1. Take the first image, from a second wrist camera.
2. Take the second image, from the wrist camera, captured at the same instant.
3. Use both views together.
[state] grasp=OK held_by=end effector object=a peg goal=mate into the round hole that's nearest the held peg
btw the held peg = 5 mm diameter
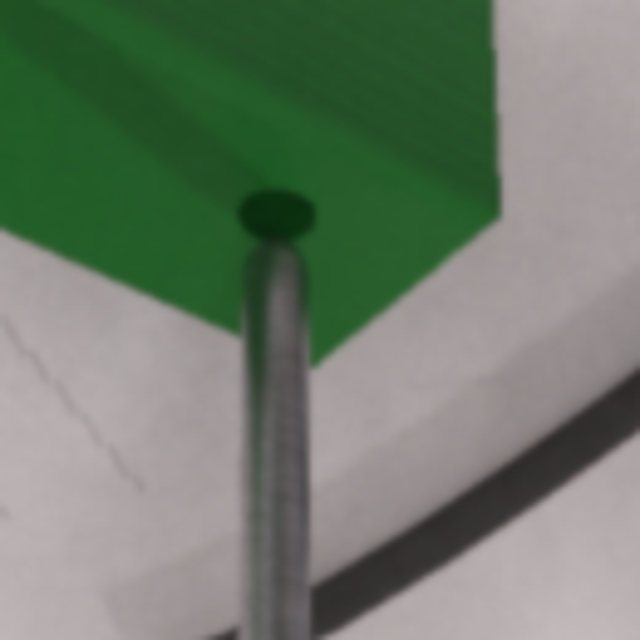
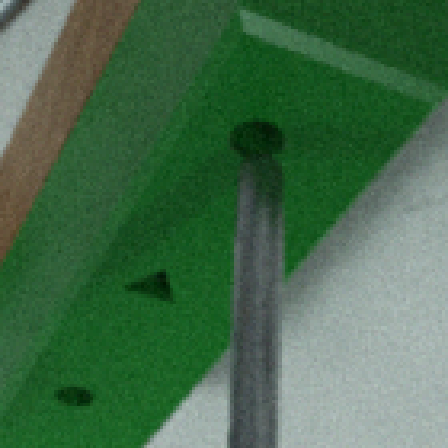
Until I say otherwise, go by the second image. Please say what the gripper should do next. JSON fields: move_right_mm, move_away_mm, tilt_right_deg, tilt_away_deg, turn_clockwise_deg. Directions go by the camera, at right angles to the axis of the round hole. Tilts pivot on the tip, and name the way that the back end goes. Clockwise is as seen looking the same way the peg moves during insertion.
{"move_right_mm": -0.4, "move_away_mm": 0.0, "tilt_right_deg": 0, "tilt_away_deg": 0, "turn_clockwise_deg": 0}
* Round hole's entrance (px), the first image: (276, 217)
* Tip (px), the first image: (275, 247)
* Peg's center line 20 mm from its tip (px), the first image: (275, 480)
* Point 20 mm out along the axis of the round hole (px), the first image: (273, 448)
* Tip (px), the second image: (260, 158)
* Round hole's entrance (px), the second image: (257, 140)
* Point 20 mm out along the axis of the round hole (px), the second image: (253, 302)
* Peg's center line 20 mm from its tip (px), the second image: (256, 322)
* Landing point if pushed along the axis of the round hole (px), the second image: (261, 140)
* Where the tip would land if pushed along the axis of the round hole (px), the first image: (275, 221)
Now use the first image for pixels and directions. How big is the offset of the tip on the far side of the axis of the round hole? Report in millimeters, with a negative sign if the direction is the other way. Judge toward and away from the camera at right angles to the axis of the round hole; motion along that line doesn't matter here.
0
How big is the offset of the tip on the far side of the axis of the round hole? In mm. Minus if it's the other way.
0
